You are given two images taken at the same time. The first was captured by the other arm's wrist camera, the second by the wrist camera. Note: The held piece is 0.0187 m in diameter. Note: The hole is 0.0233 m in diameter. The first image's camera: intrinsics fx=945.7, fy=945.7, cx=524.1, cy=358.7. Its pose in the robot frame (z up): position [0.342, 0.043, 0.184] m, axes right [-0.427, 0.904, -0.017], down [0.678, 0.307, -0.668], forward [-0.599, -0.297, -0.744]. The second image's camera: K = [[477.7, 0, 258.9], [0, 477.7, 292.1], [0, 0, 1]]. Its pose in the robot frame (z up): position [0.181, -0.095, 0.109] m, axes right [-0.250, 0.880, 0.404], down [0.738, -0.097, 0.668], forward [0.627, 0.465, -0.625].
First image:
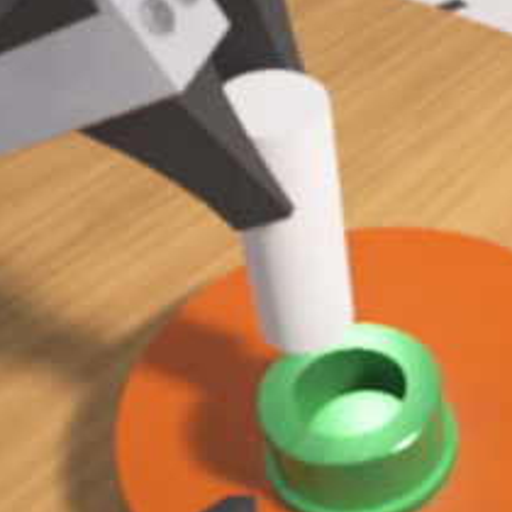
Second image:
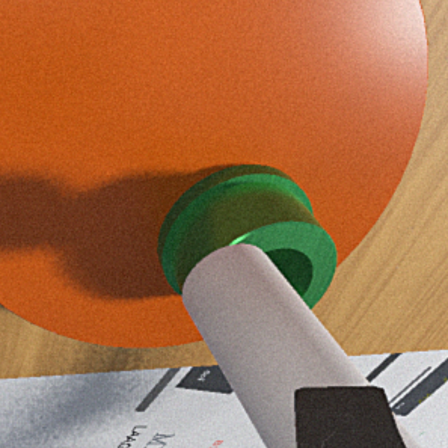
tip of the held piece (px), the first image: (306, 319)
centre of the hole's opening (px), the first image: (349, 389)
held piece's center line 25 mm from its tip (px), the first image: (291, 226)
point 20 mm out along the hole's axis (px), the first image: (332, 319)
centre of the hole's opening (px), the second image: (268, 288)
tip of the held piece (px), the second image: (226, 282)
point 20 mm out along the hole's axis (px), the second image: (309, 354)
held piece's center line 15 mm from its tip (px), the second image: (263, 336)
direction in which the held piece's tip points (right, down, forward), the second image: [-0.48, -0.65, 0.60]
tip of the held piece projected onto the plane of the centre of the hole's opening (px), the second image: (216, 264)
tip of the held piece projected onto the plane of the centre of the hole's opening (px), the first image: (311, 338)
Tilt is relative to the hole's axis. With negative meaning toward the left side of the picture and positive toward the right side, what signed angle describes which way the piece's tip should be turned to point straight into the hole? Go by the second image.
+4°
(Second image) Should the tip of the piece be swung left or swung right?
It should be swung right.
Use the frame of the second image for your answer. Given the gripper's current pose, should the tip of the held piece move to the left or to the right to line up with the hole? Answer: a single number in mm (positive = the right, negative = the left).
+6.9
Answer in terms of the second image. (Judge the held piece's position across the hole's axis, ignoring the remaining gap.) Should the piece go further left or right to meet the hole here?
right
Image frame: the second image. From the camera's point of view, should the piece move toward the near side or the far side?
Toward the far side.
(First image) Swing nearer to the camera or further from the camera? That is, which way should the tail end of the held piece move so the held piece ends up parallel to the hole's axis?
further
